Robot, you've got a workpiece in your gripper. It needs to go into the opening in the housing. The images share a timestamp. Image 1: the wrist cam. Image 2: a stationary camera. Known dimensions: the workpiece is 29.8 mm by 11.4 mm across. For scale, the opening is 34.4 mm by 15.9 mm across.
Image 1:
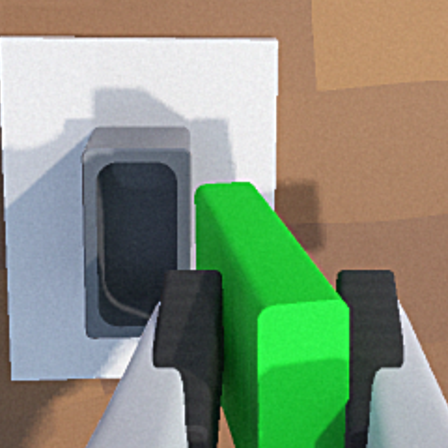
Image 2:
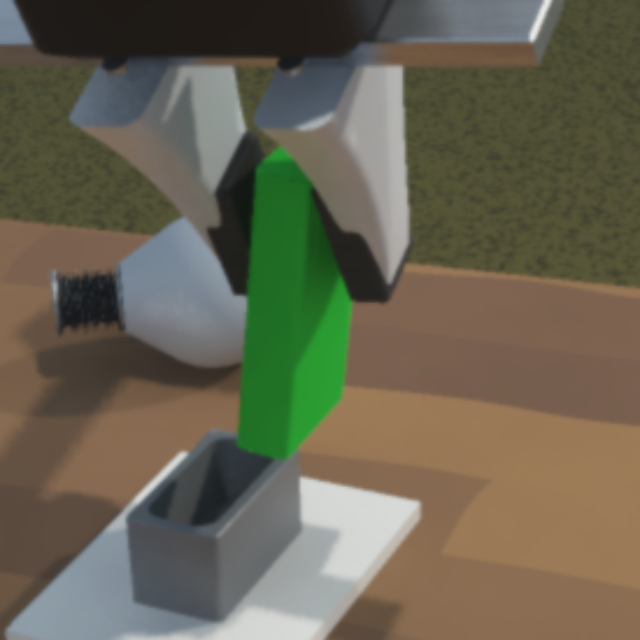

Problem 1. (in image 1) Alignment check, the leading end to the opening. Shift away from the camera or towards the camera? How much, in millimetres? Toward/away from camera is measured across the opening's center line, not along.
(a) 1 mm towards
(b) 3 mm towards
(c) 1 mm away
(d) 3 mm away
d

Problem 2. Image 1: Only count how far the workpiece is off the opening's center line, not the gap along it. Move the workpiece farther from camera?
Yes

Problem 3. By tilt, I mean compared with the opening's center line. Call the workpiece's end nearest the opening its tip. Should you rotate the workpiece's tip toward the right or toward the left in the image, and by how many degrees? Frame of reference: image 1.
Toward the right, 6°

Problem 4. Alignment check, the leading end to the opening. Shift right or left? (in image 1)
left

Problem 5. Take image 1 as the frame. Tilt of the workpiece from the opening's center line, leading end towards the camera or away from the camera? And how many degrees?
away, 1°

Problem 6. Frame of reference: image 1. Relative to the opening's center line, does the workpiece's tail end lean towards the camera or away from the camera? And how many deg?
towards, 1°

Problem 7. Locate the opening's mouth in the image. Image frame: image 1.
[137, 245]

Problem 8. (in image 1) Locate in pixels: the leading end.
[226, 261]

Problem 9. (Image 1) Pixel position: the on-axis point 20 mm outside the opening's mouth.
[132, 283]

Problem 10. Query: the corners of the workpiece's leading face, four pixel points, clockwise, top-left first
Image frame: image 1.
[194, 184], [256, 180], [257, 334], [197, 340]

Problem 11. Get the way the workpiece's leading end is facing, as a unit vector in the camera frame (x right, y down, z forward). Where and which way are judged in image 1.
[-0.22, -0.17, 0.96]

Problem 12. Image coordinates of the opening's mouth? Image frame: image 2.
[213, 480]

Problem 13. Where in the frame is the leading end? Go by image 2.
[290, 420]

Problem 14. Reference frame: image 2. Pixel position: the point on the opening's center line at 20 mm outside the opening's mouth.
[208, 396]

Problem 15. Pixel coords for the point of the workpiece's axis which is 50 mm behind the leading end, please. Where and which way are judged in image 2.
[310, 193]

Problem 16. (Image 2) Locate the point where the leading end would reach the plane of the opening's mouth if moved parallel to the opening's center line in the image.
[293, 490]

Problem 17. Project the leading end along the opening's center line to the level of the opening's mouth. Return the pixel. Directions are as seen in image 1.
[222, 232]

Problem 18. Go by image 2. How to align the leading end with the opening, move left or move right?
left
